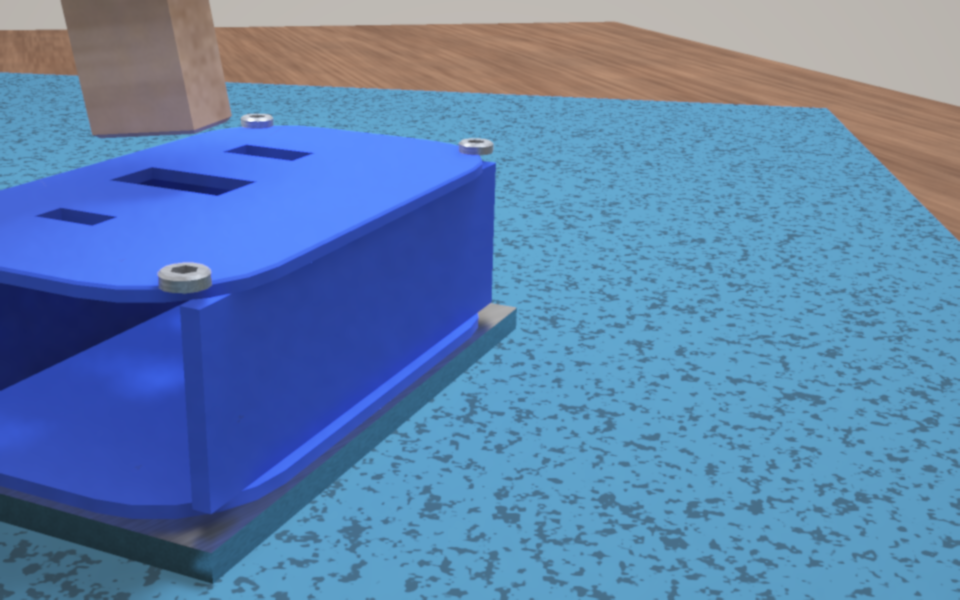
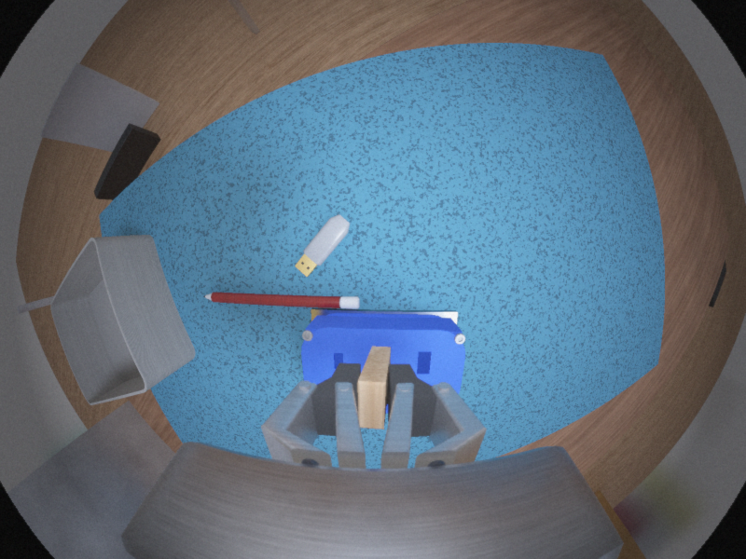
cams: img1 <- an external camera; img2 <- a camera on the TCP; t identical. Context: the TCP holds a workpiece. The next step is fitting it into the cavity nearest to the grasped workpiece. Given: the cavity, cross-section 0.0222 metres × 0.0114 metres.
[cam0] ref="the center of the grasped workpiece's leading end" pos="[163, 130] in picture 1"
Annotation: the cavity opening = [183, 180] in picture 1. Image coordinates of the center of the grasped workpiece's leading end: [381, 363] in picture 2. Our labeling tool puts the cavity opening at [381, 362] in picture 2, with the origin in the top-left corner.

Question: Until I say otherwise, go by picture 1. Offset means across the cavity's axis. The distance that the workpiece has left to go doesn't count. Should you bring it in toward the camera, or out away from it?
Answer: In toward the camera
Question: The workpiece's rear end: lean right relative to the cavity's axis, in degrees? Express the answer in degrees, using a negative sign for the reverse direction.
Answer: -8
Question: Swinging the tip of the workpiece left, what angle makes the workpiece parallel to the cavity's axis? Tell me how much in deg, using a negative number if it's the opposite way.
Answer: 8
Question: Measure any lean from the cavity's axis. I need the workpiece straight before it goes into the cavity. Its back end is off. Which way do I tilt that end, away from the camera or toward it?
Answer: Toward the camera.
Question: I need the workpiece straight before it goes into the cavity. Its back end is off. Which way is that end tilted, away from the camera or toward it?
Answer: Away from the camera.
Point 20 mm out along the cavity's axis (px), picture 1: [176, 62]
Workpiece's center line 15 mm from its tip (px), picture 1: [143, 41]
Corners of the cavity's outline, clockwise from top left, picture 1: [109, 180], [151, 167], [257, 181], [217, 196]
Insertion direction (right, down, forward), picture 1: [-0.03, 0.94, 0.33]
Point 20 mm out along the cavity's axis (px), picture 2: [380, 379]
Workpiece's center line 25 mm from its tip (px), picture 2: [377, 380]
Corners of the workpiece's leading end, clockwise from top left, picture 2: [373, 347], [389, 347], [388, 379], [372, 379]
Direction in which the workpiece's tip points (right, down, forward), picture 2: [0.10, -0.01, 0.99]
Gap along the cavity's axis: 8 mm
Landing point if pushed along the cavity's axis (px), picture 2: [381, 357]
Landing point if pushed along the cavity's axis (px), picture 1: [166, 178]
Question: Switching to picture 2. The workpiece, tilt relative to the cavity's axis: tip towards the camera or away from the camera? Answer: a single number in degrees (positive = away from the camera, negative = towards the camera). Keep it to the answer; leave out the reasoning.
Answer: 8
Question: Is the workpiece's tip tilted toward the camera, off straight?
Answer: No.
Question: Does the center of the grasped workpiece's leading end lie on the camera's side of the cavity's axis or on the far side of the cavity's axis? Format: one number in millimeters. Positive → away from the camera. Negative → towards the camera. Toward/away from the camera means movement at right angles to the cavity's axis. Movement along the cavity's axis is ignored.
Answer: -4
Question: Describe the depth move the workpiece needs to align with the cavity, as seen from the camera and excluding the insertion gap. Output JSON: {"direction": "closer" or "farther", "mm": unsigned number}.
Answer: {"direction": "farther", "mm": 4}
